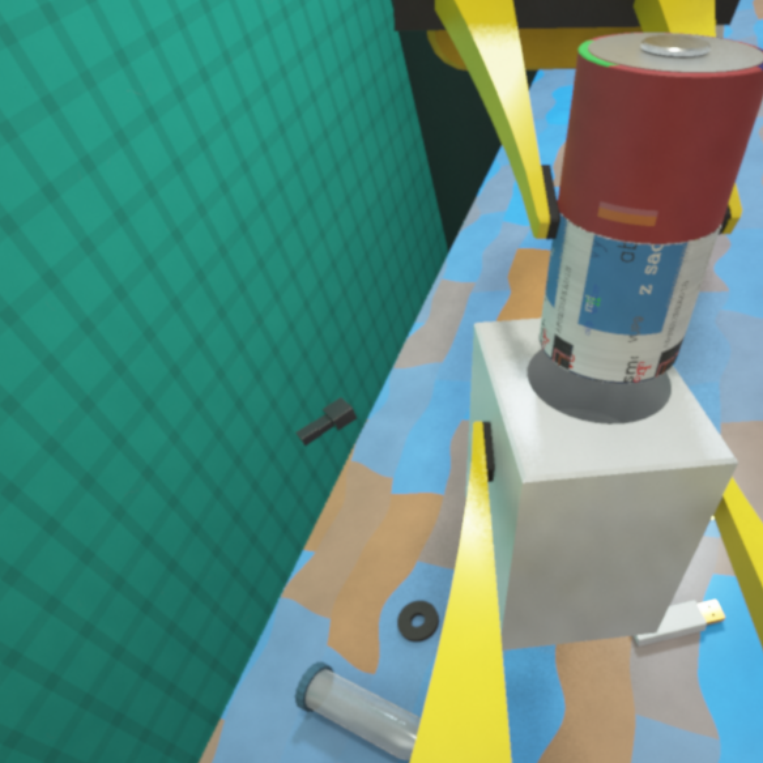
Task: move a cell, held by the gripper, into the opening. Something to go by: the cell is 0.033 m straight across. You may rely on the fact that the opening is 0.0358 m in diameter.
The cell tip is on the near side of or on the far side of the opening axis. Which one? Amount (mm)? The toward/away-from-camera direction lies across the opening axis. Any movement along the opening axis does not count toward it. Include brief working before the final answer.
Tip at (607, 342), opening at (598, 377)
Gap along the axis ≈ 9.6 mm
Pushed straight in, it lands at (599, 374)
Its miss has a component of 3.0 px to the far side
Scale that way ≈ 2.35 px/mm
Offset = 3.0 / 2.35 = 1.3 mm
Answer: 1.3 mm to the far side
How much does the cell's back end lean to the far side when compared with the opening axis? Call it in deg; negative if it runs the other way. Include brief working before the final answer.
Tip at (607, 342)
50 mm back along its center line: (658, 118)
If it were straight, that would be at (658, 118)
The difference has a component of 0.0 px to the far side
At about 1.61 px/mm, that's 0.0 / 1.61 = 0.0 mm
Its back end leans asin(0.0 / 50) = 0° that way
Answer: 0
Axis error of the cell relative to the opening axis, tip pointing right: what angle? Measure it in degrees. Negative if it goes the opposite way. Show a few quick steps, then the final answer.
Tip at (607, 342)
50 mm back along its center line: (658, 118)
If it were straight, that would be at (658, 118)
The difference has a component of 0.4 px right
At about 5.55 px/mm, that's 0.4 / 5.55 = 0.1 mm
Its back end leans asin(0.1 / 50) = 0° that way
Answer: 0
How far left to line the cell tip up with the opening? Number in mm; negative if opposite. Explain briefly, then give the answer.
Tip at (607, 342), opening at (598, 377)
Gap along the axis ≈ 9.6 mm
Pushed straight in, it lands at (599, 374)
Its miss has a component of 1.2 px right
Scale that way ≈ 4.06 px/mm
Offset = 1.2 / 4.06 = 0.3 mm
Answer: 0.3
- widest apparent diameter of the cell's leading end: 140 px
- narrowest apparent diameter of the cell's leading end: 75 px
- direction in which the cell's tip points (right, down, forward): [0.00, 0.72, 0.69]
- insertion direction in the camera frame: [0.01, 0.72, 0.69]
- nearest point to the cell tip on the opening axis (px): (605, 345)
